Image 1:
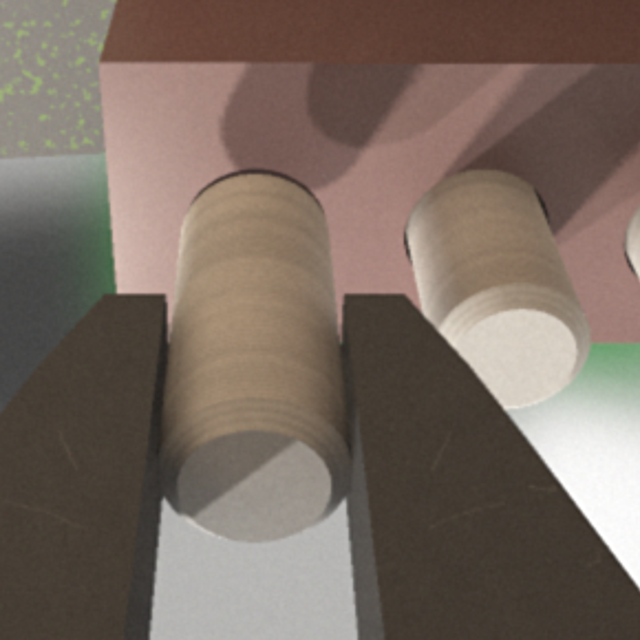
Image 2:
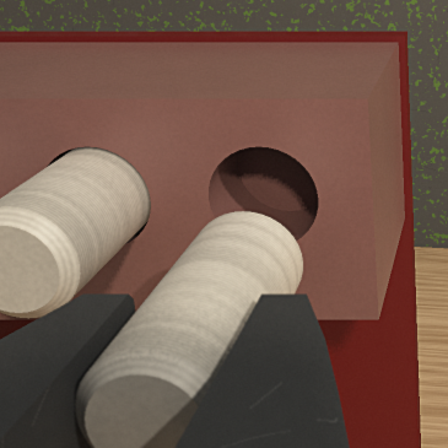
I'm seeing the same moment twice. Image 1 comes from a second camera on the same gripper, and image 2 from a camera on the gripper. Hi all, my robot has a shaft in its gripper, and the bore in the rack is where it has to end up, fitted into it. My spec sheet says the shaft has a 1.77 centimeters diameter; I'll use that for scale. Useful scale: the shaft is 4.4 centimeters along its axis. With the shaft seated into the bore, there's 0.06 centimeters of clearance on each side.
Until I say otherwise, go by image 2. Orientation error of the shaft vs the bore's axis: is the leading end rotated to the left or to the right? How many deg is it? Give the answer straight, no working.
0 deg
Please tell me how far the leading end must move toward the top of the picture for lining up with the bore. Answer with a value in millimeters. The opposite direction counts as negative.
6.2
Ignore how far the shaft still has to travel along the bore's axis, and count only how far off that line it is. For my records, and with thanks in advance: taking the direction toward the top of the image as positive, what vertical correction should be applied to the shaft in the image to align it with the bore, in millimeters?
+6.2 mm
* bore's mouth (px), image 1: (255, 232)
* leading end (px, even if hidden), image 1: (255, 231)
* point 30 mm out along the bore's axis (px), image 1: (255, 375)
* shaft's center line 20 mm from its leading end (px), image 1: (254, 329)
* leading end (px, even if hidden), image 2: (251, 256)
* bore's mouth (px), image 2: (263, 198)
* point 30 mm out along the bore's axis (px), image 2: (207, 279)
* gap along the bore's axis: 9.9 mm
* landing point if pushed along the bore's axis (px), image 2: (267, 231)
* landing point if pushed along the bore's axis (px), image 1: (255, 191)
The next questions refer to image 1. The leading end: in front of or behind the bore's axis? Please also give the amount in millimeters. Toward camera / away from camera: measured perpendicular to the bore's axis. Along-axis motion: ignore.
6.2 mm in front
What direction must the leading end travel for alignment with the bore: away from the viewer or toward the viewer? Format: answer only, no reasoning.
away
